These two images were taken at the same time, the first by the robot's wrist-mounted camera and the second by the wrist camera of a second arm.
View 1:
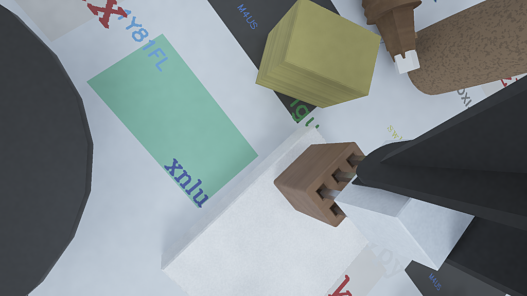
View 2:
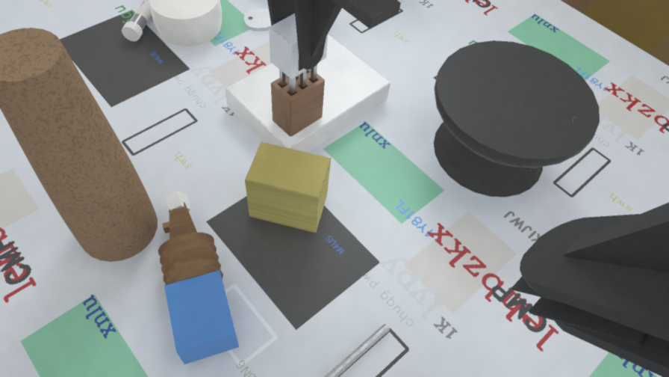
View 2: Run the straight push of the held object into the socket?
Yes. It's lined up and straight, so slide it straight in.

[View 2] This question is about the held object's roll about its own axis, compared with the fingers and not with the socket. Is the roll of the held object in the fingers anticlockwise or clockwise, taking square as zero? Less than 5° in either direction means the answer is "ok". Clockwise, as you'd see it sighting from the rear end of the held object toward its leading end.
ok

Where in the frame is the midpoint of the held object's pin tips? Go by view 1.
x=345, y=184

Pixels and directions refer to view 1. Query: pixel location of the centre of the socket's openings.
x=345, y=183

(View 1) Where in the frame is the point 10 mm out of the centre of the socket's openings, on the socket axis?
x=364, y=187

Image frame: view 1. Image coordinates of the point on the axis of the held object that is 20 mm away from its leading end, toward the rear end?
x=388, y=191

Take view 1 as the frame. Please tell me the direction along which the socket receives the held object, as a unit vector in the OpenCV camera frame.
[-0.33, 0.02, 0.94]

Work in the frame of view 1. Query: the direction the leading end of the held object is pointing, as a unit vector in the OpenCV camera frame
[-0.33, 0.02, 0.94]

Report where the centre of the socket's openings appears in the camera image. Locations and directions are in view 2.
x=298, y=81

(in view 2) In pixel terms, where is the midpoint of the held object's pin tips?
x=298, y=81

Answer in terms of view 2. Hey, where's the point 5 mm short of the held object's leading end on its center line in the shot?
x=298, y=74

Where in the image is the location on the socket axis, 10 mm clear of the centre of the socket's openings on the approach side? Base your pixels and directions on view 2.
x=298, y=67

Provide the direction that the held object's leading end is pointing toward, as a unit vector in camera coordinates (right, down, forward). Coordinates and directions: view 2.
[-0.06, 0.56, 0.83]

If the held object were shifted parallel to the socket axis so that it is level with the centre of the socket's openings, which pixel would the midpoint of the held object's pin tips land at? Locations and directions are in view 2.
x=298, y=81

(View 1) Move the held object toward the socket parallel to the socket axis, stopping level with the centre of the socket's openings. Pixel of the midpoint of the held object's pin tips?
x=345, y=184
